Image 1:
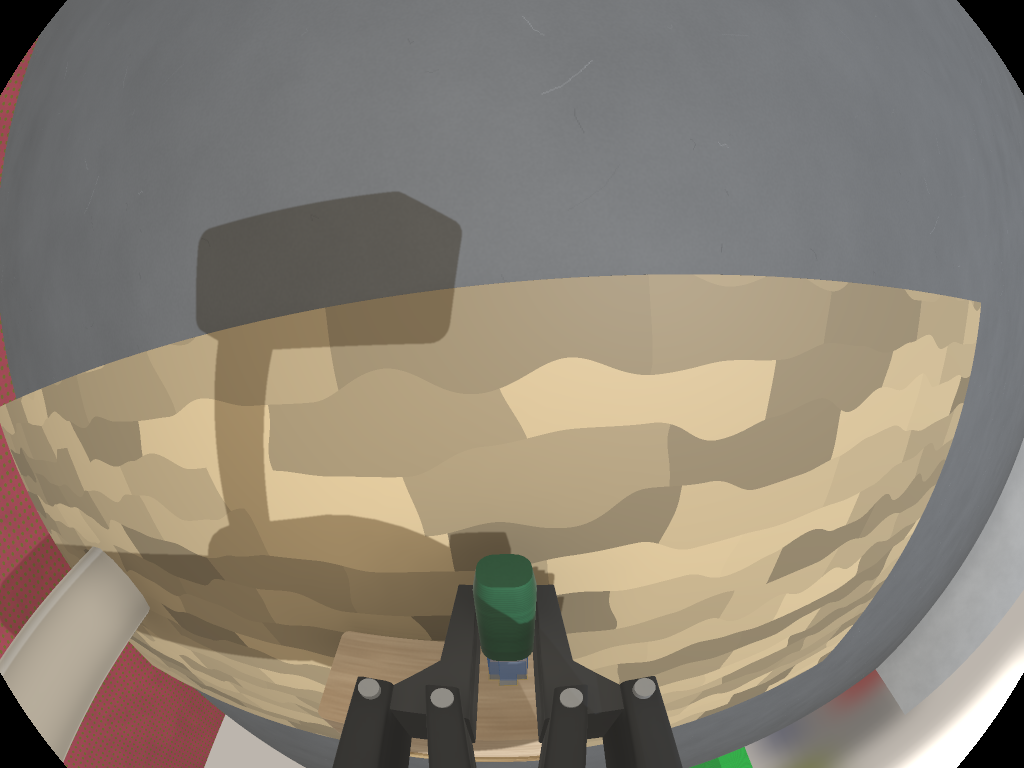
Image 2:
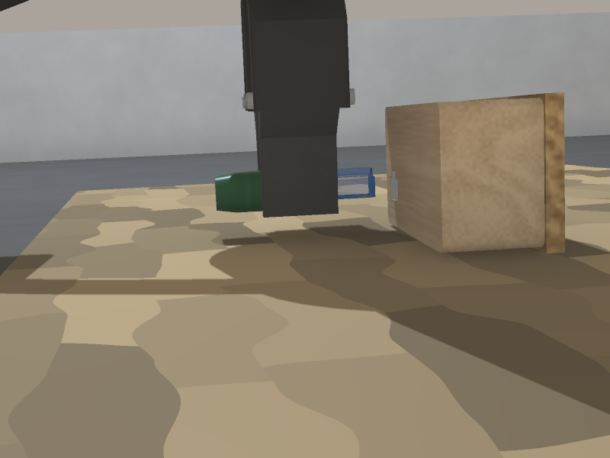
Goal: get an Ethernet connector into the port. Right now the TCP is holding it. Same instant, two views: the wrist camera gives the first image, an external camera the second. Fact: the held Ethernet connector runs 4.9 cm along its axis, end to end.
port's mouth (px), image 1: (507, 670)
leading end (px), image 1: (508, 666)
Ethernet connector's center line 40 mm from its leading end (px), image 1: (505, 593)
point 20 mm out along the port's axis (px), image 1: (507, 642)
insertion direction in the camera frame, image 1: [-0.01, 0.95, 0.33]
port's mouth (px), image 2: (394, 189)
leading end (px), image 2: (371, 184)
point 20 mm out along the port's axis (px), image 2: (331, 192)
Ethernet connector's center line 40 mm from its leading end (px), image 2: (244, 191)
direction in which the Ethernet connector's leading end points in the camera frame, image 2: [0.99, -0.06, 0.11]
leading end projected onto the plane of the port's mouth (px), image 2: (394, 183)
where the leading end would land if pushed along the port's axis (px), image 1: (508, 675)

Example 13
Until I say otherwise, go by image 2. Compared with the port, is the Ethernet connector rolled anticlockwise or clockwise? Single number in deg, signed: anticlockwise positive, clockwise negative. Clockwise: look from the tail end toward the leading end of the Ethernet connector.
-1.2

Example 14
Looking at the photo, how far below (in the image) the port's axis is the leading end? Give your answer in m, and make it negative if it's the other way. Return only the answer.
-0.0018

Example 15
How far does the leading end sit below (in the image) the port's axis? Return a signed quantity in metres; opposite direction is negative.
-0.0018

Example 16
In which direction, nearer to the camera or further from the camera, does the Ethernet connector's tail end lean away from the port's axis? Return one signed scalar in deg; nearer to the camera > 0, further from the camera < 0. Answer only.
1.2

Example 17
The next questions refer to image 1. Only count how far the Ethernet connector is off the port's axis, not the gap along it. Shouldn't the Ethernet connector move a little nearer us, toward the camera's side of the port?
No

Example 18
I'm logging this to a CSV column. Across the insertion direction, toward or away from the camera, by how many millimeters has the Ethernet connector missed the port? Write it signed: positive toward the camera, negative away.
1.8
